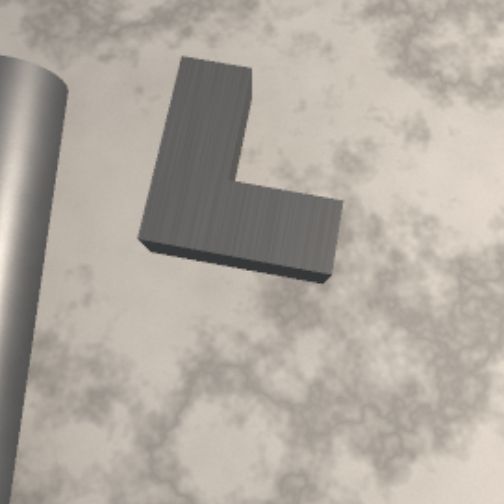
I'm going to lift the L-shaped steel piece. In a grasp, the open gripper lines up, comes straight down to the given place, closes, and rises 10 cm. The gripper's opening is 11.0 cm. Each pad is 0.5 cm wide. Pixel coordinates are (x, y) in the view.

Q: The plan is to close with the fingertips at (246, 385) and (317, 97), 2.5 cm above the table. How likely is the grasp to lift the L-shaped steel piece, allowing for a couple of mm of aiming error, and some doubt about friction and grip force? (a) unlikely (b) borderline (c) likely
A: b
